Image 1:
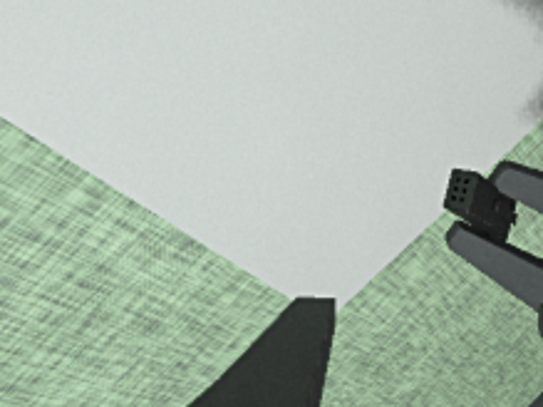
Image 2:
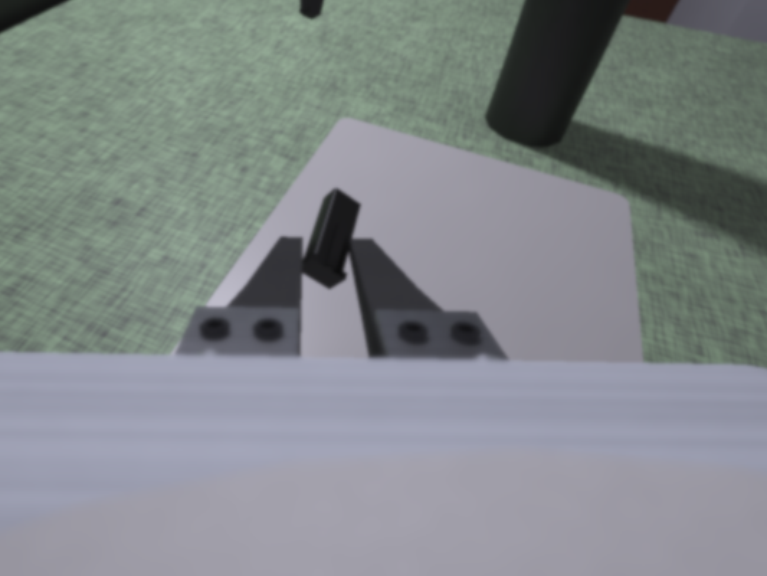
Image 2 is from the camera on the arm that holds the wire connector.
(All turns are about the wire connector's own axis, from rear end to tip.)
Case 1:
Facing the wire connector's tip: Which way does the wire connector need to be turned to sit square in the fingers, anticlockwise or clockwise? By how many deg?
32° clockwise
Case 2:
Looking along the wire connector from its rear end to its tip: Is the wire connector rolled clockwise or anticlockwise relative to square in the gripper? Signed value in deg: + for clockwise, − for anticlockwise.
32
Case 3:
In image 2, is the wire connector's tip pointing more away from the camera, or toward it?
away
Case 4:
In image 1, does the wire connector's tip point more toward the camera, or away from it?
toward
